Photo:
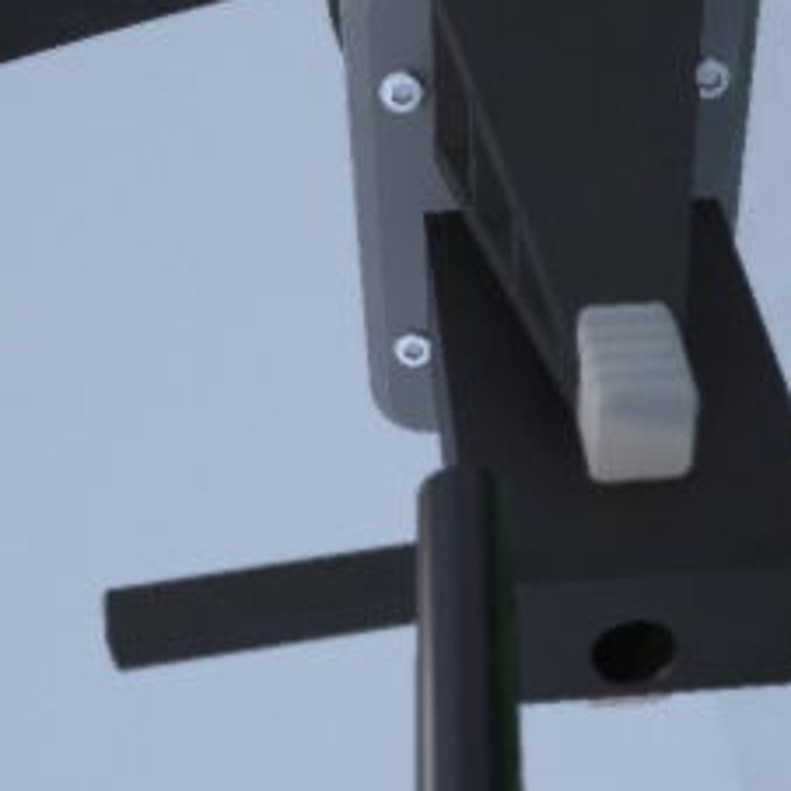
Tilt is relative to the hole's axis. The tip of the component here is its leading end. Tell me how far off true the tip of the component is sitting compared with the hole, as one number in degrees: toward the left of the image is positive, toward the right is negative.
-4.8°
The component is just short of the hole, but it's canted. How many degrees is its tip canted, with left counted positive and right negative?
-4.8°
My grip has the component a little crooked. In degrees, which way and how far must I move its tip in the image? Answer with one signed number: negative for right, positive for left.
4.8°
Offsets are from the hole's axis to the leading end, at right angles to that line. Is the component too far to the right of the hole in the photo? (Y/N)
N
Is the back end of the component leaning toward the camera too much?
No
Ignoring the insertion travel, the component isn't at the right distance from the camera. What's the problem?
It's too close to the camera.
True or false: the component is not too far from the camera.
True
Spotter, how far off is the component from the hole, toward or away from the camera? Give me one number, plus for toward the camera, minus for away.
+27 mm
